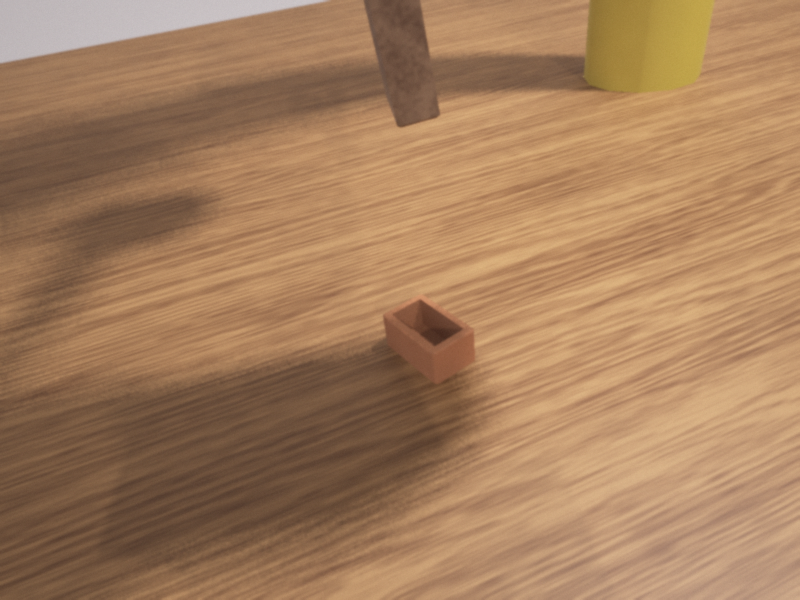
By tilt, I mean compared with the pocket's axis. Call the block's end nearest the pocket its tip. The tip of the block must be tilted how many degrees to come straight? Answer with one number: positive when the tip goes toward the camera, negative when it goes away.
+5°
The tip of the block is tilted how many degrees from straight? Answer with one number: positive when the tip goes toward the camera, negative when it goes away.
-5°
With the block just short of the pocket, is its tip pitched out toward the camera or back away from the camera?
Back away from the camera
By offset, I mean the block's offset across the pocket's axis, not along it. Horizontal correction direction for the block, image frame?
left
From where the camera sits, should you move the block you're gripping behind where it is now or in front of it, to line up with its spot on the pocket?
Behind
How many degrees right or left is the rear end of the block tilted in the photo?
6° left.
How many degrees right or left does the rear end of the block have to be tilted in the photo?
6° right.
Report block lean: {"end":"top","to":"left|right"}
{"end":"top","to":"left"}
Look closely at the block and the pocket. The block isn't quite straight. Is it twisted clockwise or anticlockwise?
clockwise
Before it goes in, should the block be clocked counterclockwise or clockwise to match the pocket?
counterclockwise
